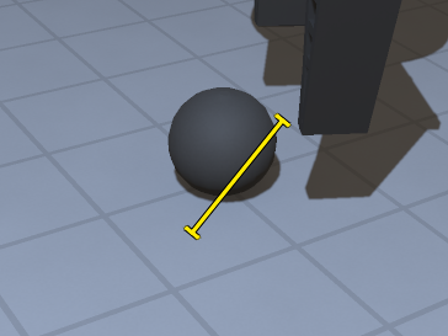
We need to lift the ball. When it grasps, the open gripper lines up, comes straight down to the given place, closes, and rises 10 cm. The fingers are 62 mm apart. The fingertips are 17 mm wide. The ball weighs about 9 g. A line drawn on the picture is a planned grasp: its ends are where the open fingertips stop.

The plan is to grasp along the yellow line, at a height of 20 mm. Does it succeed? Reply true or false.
false
